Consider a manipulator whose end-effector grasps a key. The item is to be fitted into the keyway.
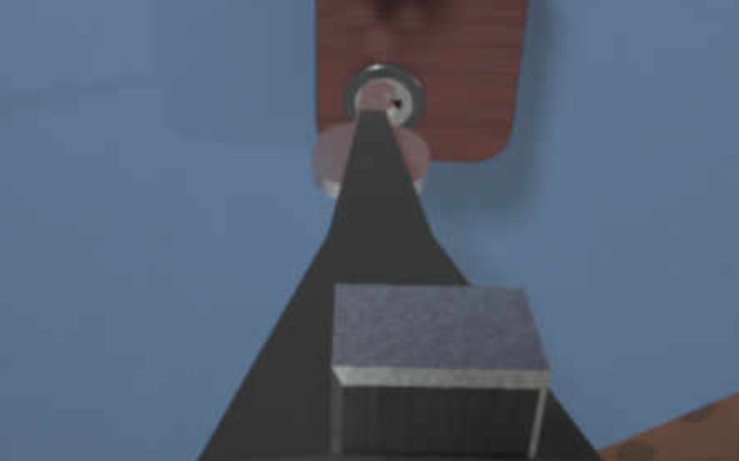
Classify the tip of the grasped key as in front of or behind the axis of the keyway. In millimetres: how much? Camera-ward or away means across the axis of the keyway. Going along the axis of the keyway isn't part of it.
In front, 7.2 mm
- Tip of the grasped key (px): [380, 84]
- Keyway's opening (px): [383, 103]
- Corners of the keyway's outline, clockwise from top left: [365, 97], [402, 99], [401, 109], [365, 107]
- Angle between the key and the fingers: 5 degrees
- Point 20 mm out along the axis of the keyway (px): [381, 147]
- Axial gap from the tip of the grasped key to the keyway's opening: 3.8 mm
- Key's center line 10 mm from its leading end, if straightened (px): [379, 104]
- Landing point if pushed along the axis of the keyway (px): [381, 77]
